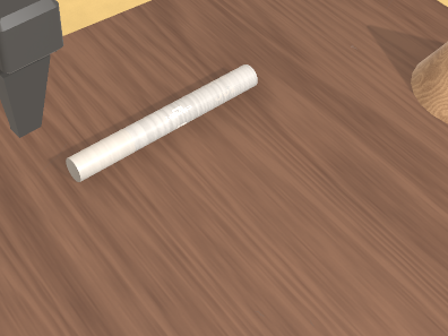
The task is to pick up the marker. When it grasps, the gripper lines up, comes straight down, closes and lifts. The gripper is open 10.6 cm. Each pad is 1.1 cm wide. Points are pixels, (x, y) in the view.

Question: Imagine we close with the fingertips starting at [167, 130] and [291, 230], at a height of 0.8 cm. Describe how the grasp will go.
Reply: A finger hits the marker on the way in.
